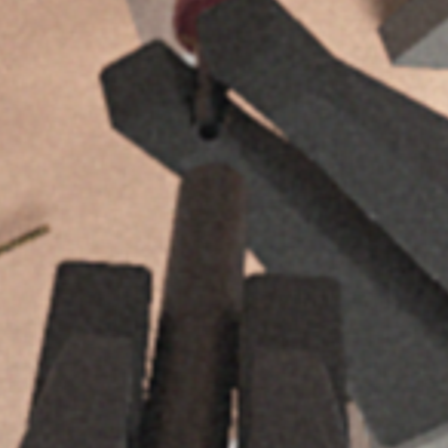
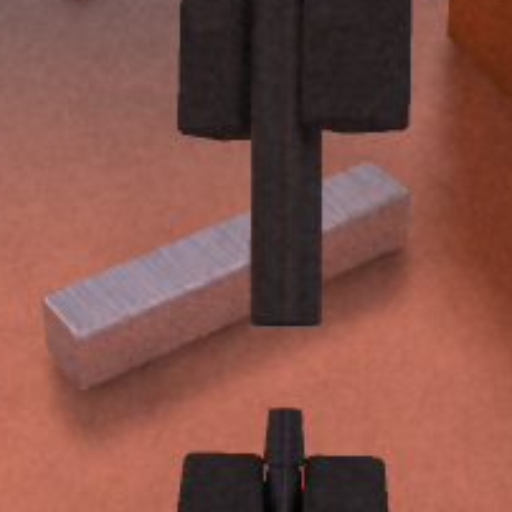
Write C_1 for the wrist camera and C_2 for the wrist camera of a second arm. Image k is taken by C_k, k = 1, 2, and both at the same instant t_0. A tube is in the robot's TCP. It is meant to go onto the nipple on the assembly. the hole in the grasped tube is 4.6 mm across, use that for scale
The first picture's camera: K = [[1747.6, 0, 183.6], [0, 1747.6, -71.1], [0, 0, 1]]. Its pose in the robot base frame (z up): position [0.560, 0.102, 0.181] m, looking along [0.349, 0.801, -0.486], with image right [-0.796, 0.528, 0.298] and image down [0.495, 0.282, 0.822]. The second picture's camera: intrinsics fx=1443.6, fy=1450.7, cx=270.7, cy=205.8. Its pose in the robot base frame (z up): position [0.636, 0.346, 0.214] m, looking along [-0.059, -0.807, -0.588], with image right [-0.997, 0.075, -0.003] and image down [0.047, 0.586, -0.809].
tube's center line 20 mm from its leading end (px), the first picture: [198, 323]
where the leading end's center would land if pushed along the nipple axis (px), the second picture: [283, 410]
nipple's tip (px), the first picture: [208, 132]
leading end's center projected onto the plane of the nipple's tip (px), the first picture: [216, 147]
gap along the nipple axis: 8.1 mm
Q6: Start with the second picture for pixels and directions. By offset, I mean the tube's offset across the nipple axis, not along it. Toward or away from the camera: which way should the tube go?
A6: Away from the camera
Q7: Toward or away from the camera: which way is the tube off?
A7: Toward the camera
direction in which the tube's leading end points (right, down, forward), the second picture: [0.00, 1.00, -0.09]
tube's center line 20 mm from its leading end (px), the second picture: [286, 120]
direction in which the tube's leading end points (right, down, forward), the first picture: [0.08, -0.40, 0.91]
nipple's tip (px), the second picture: [285, 409]
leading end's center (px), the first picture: [214, 193]
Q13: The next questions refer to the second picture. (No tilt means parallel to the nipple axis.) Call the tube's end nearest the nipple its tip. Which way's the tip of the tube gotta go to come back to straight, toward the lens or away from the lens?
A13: Away
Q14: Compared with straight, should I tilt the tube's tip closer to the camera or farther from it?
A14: Farther from the camera.
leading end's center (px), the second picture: [285, 325]
